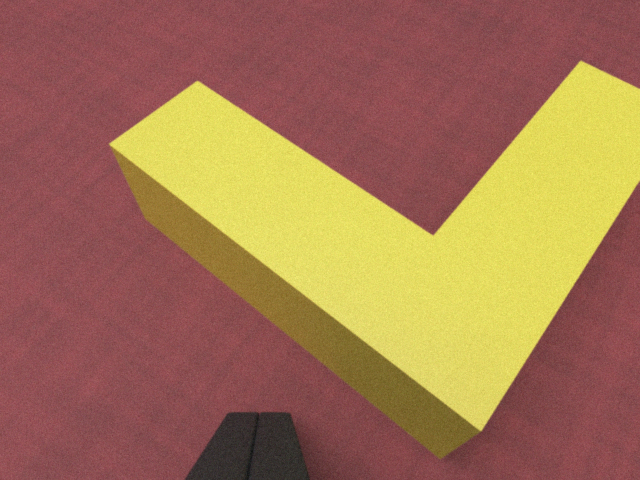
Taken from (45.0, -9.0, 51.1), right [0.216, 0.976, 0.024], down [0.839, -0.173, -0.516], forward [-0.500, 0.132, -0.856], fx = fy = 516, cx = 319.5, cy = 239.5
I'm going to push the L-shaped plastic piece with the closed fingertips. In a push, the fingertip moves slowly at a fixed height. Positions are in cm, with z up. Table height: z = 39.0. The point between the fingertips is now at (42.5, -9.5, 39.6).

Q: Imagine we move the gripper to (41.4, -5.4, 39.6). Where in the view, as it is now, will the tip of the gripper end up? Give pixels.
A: (424, 337)

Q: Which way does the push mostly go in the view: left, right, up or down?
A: right

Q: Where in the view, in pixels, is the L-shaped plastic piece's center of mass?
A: (413, 235)

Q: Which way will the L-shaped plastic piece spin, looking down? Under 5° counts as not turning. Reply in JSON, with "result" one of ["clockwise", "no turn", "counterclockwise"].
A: {"result": "counterclockwise"}

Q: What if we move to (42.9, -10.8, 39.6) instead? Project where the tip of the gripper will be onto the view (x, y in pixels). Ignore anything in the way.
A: (199, 458)
